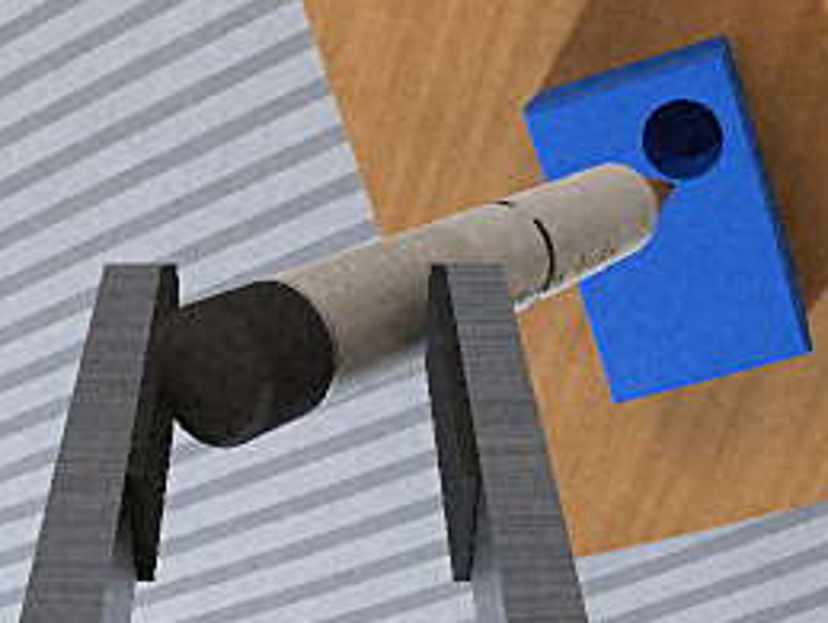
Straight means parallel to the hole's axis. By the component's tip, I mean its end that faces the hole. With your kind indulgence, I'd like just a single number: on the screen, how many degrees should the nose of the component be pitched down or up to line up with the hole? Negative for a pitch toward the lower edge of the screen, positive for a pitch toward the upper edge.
+2°
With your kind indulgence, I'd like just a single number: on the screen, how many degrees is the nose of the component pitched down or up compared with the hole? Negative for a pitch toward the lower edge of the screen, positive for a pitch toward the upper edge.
-2°
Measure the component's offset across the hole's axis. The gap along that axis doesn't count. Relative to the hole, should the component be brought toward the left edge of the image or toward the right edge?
It should be brought toward the right edge.
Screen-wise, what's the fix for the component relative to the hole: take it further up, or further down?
Take it further up on the screen.
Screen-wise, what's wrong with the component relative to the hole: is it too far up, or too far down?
It's too far down on the screen.
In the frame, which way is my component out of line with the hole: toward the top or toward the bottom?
bottom
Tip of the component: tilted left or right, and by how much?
Right by 18°
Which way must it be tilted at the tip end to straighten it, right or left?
left
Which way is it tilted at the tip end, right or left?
right
